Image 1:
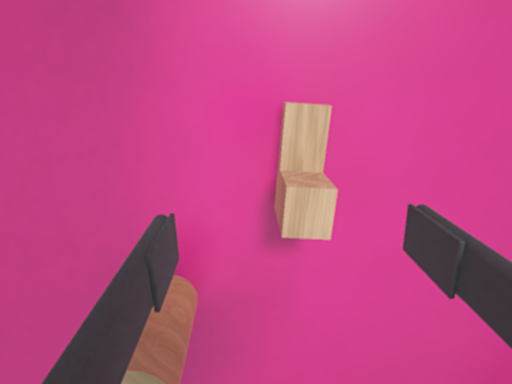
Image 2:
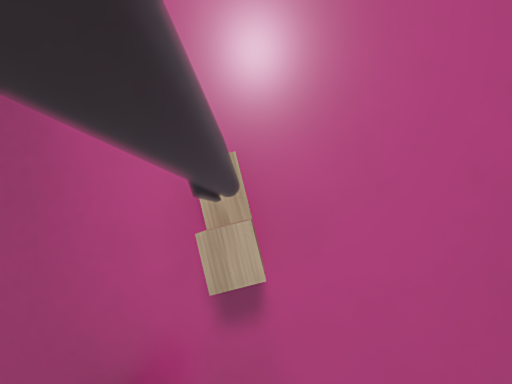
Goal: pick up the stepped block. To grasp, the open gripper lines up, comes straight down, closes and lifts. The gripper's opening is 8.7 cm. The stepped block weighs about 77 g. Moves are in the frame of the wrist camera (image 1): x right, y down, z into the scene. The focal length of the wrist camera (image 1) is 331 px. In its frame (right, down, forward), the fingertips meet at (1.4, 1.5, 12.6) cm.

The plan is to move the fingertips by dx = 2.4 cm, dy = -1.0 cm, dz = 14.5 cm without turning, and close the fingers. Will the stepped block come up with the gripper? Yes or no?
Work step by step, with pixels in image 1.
Open fingertips: (249, 200) and (354, 196)
Their height above the table: 3.5 cm
Way in: clear.
The fingers overlap it by 2.9 cm from their tips.
Width at the pads: 3.8 cm
Once gripped, the pads press on it head-on.
Weight: about 77 g
Center of mass: (302, 183), 1.0 cm horizontally from the middle of where it's gripped
The pads can hold that.
Answer: Yes

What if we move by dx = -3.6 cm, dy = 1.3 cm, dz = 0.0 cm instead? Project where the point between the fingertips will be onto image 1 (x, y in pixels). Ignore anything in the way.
(197, 265)

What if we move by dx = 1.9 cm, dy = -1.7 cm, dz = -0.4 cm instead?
(343, 186)

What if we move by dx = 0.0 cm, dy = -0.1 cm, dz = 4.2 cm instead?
(282, 220)

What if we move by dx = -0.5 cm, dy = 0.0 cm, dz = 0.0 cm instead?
(279, 231)

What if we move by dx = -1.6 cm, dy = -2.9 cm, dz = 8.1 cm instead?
(251, 170)

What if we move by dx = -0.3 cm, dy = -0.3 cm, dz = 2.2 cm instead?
(280, 219)

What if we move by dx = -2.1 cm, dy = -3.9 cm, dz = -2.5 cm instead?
(233, 114)

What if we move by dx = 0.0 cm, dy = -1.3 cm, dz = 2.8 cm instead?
(285, 196)
